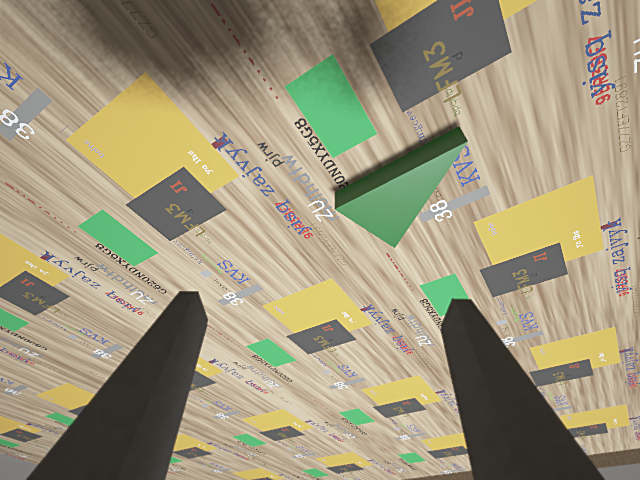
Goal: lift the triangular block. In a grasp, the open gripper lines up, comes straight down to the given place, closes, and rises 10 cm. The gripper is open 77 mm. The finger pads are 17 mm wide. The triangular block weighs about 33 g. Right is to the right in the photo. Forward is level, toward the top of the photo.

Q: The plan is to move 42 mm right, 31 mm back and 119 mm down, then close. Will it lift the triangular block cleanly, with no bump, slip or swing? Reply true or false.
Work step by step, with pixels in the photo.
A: Open fingertips: [332, 182] and [457, 185]
Their height above the table: 5 mm
Way in: clear.
The fingers overlap it by 13 mm from their tips.
Width at the pads: 43 mm
Once gripped, the pads press on it about 20° from head-on.
Weight: about 33 g
Center of mass: [393, 195], 6 mm horizontally from the middle of where it's gripped
The pads can hold that.
Answer: true

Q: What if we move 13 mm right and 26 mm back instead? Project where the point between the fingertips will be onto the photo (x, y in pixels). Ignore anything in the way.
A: [357, 352]

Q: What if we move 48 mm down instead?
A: [326, 215]
